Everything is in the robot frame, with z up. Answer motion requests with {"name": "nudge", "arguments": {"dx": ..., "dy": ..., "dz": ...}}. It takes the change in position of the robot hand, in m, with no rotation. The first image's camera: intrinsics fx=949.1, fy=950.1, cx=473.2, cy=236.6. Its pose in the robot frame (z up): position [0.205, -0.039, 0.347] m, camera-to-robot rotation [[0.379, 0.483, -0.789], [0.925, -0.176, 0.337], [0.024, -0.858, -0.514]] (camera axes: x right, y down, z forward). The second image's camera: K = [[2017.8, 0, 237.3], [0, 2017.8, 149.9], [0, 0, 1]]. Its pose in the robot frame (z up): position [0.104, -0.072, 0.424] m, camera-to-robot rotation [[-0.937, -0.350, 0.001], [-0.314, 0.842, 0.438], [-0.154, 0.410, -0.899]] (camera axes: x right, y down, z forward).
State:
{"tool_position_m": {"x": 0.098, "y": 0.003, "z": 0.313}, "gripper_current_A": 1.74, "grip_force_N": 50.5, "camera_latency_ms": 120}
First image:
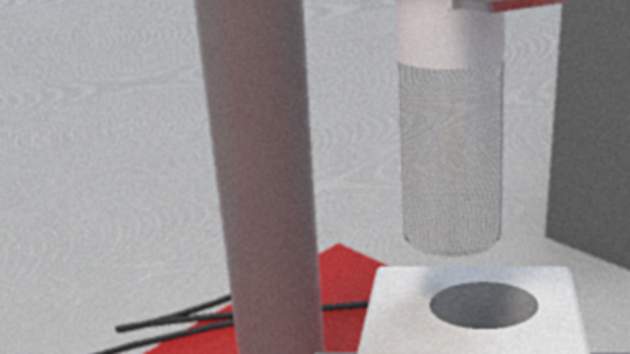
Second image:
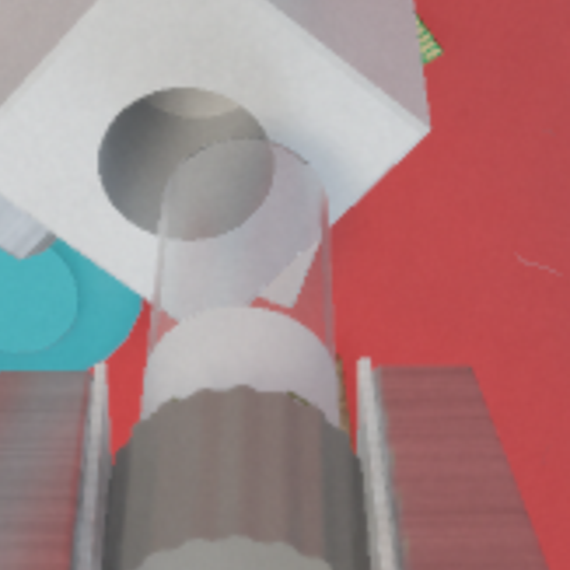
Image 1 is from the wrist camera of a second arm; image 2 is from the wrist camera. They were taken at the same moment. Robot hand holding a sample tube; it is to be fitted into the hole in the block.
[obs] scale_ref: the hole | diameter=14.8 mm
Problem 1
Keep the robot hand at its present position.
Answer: {"name": "nudge", "arguments": {"dx": 0.000, "dy": 0.000, "dz": 0.000}}
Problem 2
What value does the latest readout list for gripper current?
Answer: 1.74 A
